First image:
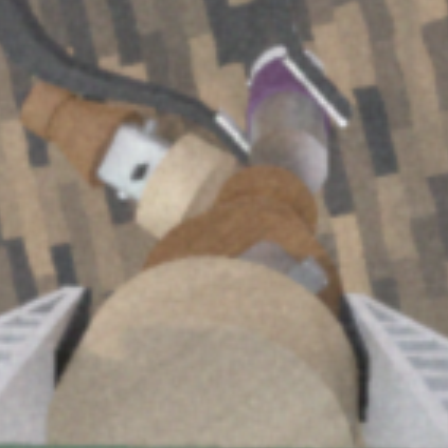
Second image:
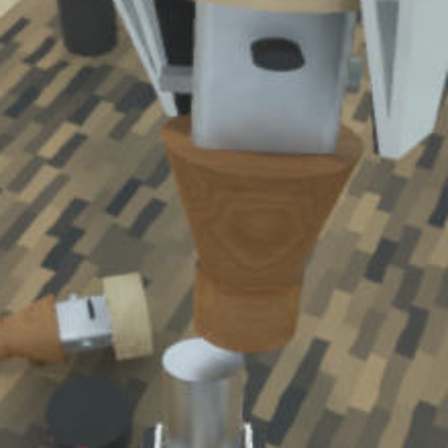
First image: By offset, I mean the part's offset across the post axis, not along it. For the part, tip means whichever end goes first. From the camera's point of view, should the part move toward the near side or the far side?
Toward the near side.
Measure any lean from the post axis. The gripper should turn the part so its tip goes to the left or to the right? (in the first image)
So the tip goes to the left.
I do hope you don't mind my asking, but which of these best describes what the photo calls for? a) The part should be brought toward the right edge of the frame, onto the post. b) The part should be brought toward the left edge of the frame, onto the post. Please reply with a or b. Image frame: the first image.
a
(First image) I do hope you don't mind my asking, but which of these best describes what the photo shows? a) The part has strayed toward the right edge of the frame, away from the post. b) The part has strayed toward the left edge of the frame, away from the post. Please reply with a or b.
b
